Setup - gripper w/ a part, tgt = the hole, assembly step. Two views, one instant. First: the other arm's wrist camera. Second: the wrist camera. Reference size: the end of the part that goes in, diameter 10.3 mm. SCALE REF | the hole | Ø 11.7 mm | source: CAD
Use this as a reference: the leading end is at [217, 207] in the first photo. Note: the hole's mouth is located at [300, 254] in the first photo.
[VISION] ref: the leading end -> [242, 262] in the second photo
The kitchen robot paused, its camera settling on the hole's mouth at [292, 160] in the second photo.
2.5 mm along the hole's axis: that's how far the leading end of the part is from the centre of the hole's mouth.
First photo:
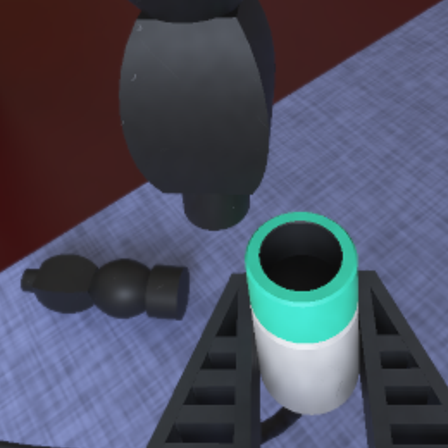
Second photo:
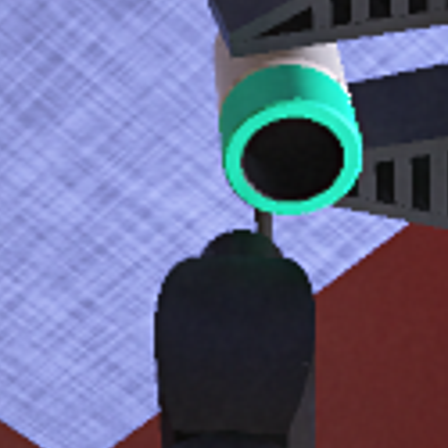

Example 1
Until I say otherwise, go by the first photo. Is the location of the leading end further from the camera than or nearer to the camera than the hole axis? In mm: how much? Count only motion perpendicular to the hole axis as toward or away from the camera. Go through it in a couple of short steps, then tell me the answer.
The first photo: leading end at [217, 207], hole at [300, 254]
The second photo: leading end at [242, 262], hole at [292, 160]
Let g be the gap along the axis, d the offset away from the first photo's camera, and s the offset to the right in the first photo
s ≈ -11.5 mm
In the first photo it looks 7.2 mm out along the axis: 0.63 g + 0.78 d + 0.07 s = 7.2
In the second photo it looks -7.8 mm across the axis (right is positive): -1.0 d - 0.03 s = -7.8
Solving: g = 2.6 mm, d = 8.1 mm
Answer: Further, 8.1 mm
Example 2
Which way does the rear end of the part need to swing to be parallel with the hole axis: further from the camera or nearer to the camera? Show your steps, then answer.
Leading end at [217, 207]
30 mm back along its center line: [197, 35]
If it were straight, that would be at [191, 46]
The difference has a component of 10.6 px further from the camera
At about 4.11 px/mm, that's 10.6 / 4.11 = 2.6 mm
Its rear end leans asin(2.6 / 30) = 5° that way, so its leading end points nearer to the camera
Answer: Nearer
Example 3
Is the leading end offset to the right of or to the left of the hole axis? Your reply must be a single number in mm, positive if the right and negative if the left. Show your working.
Leading end at [217, 207], hole at [300, 254]
Gap along the axis ≈ 2.5 mm
Pushed straight in, it lands at [219, 218]
Its miss has a component of 76.4 px to the left
Scale that way ≈ 6.64 px/mm
Offset = 76.4 / 6.64 = 11.5 mm
Answer: -11.5
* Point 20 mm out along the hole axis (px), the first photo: [292, 150]
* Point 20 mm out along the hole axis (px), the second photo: [310, 266]
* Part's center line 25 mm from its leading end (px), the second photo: [235, 406]
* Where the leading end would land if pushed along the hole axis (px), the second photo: [241, 249]
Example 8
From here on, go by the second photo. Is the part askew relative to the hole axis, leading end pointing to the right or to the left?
Right
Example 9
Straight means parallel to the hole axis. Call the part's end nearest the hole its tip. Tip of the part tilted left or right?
Right
